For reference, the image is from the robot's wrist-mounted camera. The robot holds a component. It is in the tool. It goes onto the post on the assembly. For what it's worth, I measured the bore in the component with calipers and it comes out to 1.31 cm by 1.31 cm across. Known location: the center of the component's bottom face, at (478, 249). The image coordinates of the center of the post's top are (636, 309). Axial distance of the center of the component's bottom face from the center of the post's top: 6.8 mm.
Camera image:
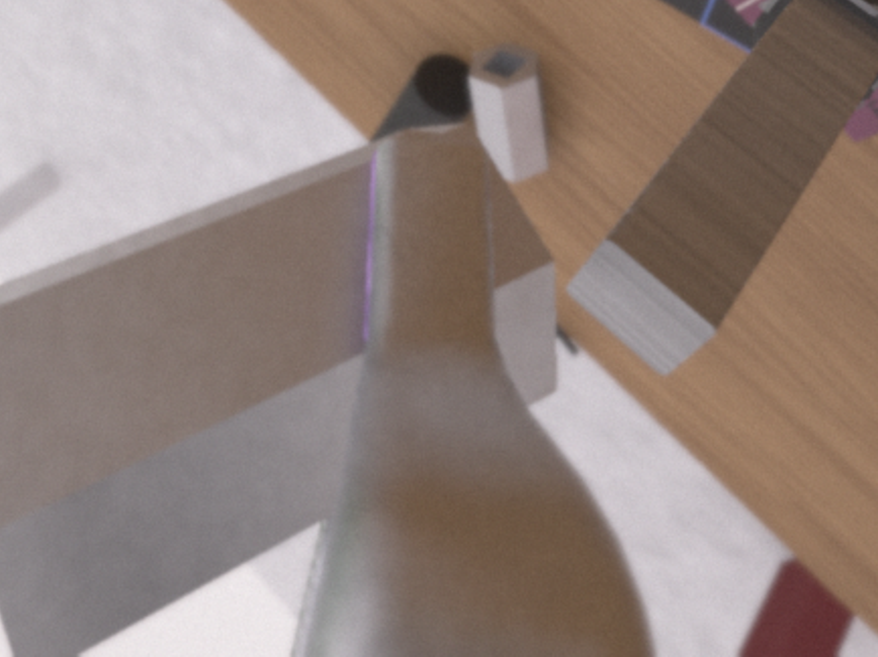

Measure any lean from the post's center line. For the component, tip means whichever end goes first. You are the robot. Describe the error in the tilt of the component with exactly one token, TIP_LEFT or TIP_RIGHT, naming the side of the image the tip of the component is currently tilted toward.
TIP_RIGHT
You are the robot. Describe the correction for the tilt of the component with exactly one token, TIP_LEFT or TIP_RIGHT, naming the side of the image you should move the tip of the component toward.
TIP_LEFT
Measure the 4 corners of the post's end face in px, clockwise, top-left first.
(607, 237), (718, 331), (663, 378), (563, 290)
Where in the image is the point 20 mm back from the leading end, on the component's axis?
(292, 334)
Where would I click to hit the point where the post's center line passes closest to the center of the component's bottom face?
(600, 360)
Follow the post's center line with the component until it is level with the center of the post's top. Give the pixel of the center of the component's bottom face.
(517, 204)
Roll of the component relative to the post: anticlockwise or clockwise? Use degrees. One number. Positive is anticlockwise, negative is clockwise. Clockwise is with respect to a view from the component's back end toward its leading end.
1
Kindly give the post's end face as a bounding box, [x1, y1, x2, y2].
[563, 237, 718, 378]
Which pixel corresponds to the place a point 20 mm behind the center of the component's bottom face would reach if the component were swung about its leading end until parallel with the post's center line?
(341, 403)
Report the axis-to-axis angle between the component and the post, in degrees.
21°
